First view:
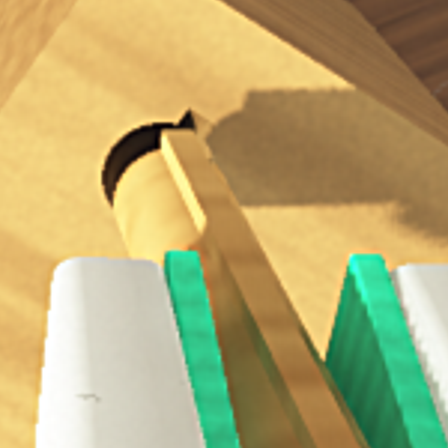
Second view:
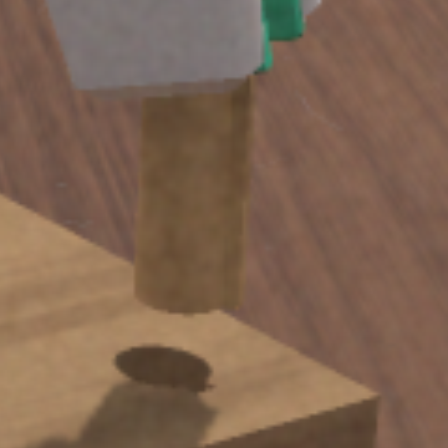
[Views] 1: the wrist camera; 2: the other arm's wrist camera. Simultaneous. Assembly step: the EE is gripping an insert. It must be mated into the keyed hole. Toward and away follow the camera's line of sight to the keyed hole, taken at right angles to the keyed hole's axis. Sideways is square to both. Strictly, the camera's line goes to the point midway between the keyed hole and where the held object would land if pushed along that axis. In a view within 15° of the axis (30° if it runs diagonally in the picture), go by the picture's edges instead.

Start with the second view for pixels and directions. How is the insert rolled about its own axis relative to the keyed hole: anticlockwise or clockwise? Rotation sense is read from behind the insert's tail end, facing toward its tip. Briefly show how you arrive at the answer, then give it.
Across its tip, its midline runs from (128, 284) to (233, 304)
Matched to the keyed hole, that would run from (144, 275) to (218, 314)
So it's rolled about 31° anticlockwise
Final answer: Anticlockwise
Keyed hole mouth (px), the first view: (158, 175)
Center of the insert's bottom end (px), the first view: (170, 200)
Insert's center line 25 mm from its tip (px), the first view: (256, 389)
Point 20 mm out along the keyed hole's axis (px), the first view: (207, 299)
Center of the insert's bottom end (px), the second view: (180, 294)
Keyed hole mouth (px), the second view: (162, 366)
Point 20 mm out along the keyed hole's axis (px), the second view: (181, 148)
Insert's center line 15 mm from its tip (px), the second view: (188, 131)
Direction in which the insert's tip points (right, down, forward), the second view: [0.00, 0.97, 0.26]
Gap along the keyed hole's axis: 6.8 mm
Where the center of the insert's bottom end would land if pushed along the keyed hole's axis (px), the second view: (174, 367)
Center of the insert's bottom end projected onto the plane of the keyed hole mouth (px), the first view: (155, 163)
